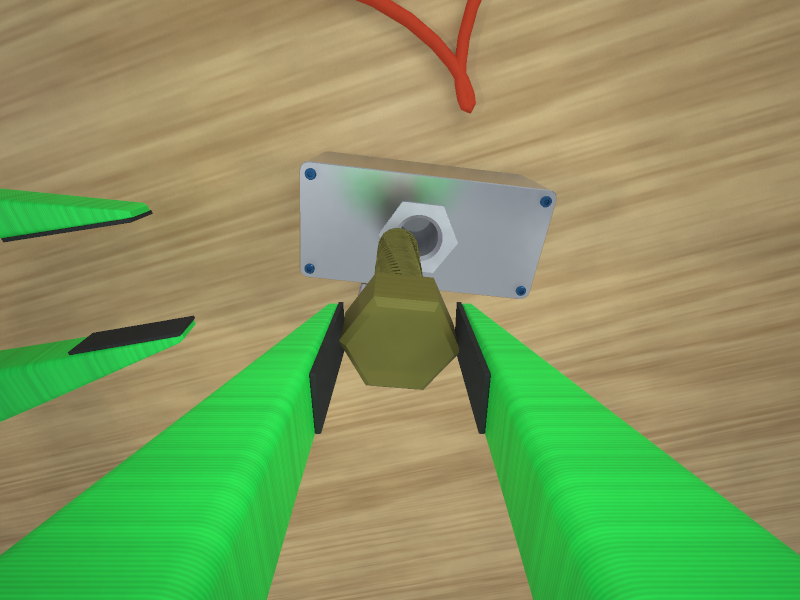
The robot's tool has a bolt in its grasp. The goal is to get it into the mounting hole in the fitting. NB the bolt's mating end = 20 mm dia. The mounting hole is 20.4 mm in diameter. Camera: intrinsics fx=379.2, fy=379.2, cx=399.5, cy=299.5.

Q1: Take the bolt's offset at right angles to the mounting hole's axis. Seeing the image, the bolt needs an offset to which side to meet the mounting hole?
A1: The right
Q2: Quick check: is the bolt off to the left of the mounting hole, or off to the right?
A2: It's off to the left.
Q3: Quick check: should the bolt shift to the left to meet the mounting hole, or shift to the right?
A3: It should shift to the right.
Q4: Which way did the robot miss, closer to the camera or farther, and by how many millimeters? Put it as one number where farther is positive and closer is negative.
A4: +1.1 mm
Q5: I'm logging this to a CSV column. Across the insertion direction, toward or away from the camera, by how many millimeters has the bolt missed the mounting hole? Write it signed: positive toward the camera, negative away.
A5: -1.1
